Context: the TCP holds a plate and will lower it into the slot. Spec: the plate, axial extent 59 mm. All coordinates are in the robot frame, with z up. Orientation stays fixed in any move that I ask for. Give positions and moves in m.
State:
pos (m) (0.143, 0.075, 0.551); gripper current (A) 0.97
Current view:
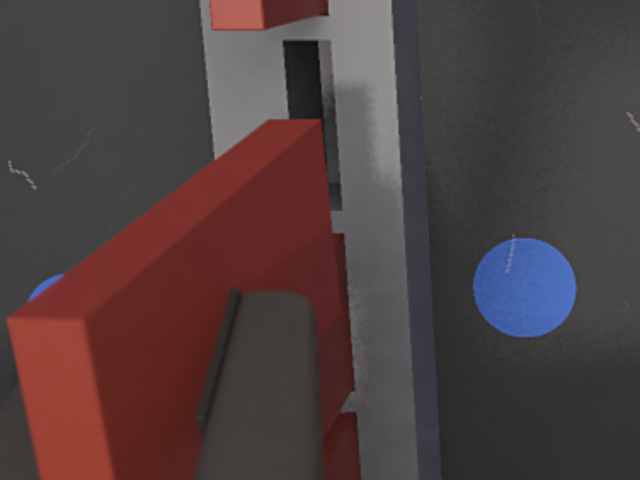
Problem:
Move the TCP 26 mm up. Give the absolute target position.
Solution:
(0.143, 0.075, 0.577)
